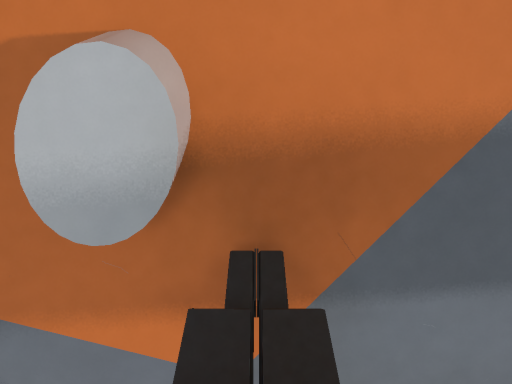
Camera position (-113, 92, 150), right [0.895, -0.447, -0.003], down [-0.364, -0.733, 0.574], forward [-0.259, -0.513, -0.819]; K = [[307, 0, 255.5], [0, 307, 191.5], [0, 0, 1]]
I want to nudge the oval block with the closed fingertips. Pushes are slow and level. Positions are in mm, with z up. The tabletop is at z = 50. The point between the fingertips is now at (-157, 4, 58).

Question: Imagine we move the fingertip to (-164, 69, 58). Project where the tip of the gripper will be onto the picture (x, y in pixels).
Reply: (147, 140)

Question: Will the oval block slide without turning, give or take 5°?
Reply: No.
